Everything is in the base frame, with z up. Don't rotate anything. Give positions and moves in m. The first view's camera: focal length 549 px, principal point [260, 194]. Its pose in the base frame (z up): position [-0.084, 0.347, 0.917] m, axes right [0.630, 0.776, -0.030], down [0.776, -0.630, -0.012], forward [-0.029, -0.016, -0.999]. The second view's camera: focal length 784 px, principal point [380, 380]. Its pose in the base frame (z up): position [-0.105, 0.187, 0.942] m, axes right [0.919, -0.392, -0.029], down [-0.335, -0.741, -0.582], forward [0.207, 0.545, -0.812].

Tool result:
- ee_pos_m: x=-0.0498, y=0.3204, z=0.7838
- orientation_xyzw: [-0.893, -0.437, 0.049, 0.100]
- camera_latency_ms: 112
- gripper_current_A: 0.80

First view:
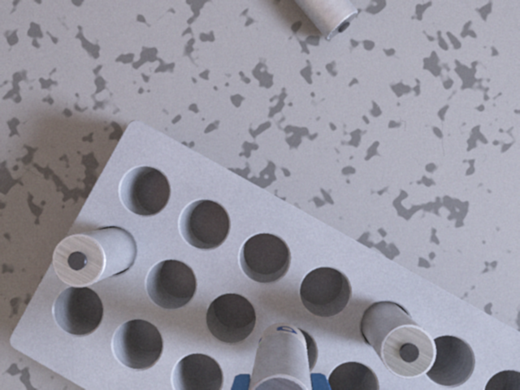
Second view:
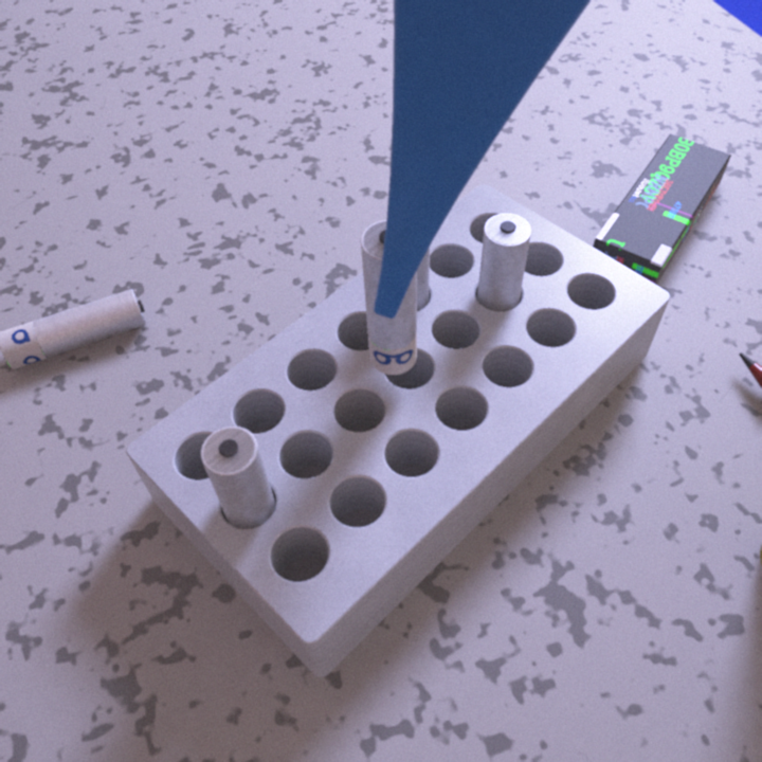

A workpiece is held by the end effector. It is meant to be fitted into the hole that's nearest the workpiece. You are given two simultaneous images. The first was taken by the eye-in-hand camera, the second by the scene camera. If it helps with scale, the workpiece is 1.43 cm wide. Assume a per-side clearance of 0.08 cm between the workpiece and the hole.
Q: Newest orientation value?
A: [-0.893, -0.437, 0.049, 0.100]
